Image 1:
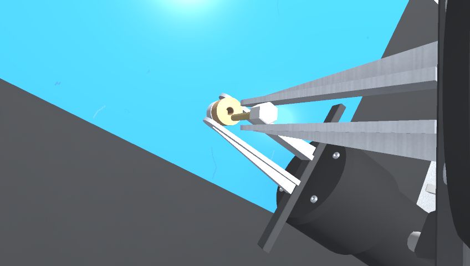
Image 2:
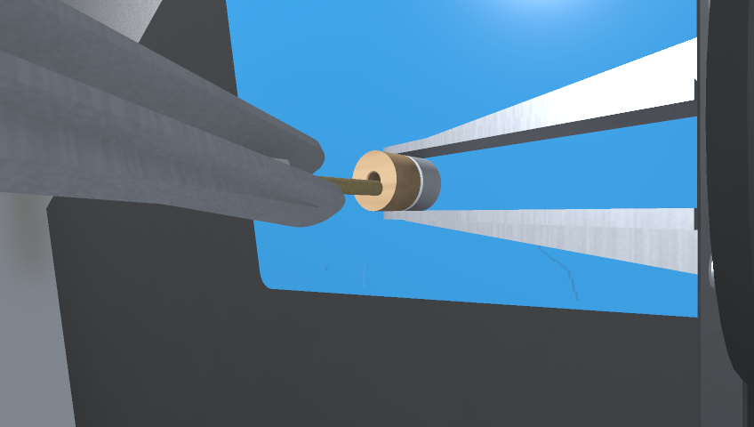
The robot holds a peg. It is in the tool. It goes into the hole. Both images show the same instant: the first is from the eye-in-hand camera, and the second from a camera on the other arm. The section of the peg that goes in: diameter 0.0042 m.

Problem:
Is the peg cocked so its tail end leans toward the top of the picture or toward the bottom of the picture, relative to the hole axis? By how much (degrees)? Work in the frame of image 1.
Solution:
0°
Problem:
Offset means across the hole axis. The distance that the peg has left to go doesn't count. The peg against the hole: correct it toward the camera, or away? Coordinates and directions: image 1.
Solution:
toward the camera
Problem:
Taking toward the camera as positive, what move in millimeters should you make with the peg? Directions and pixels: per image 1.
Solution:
0.8 mm
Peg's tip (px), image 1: (233, 117)
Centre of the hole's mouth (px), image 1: (230, 111)
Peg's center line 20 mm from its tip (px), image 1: (248, 115)
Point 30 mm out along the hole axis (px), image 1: (251, 106)
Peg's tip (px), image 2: (377, 188)
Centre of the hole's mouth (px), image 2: (373, 180)
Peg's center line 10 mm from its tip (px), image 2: (351, 186)
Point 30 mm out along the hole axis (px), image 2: (286, 173)
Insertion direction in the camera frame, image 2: [0.67, 0.00, 0.74]
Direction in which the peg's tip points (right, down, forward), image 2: [0.67, -0.01, 0.74]
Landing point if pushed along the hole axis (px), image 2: (382, 188)
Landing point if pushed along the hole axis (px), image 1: (232, 117)
